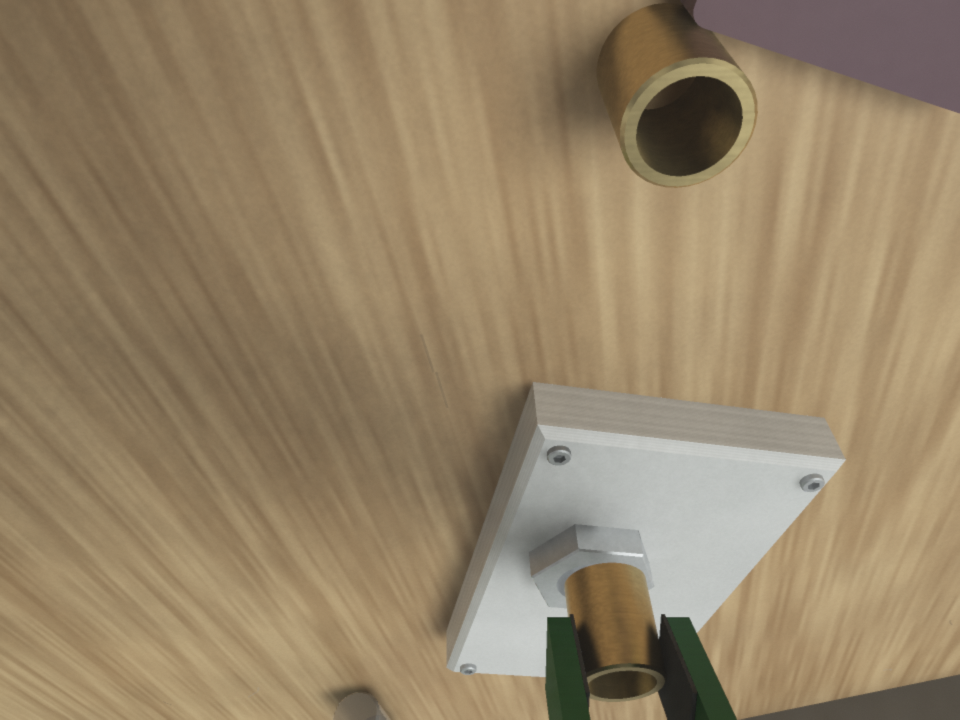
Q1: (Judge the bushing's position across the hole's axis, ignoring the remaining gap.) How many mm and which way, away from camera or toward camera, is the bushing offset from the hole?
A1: 14.5 mm toward the camera.
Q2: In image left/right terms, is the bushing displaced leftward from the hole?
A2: No
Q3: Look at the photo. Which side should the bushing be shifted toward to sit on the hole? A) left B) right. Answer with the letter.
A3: A
